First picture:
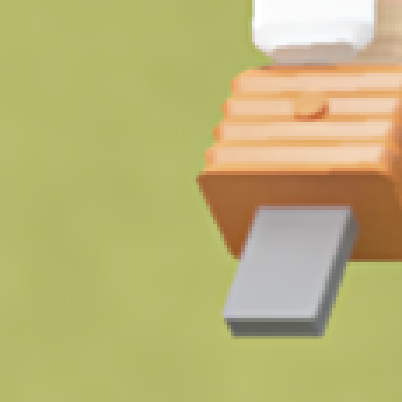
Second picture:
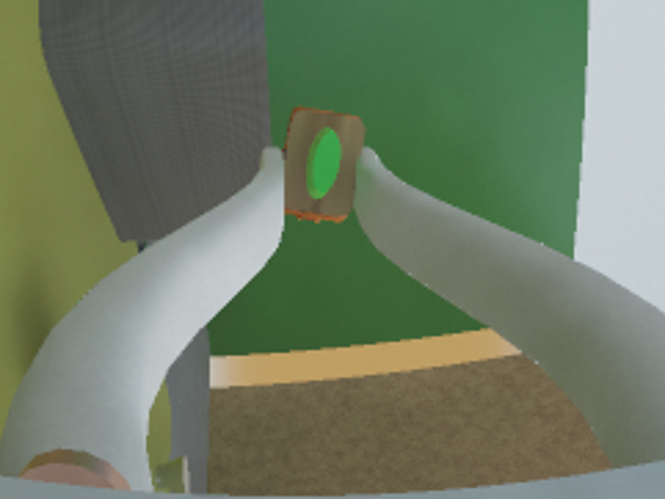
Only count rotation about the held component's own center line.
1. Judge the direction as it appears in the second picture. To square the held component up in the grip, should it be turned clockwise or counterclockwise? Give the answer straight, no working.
Counterclockwise
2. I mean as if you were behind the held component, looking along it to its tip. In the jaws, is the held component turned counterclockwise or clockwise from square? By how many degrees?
9.6° clockwise
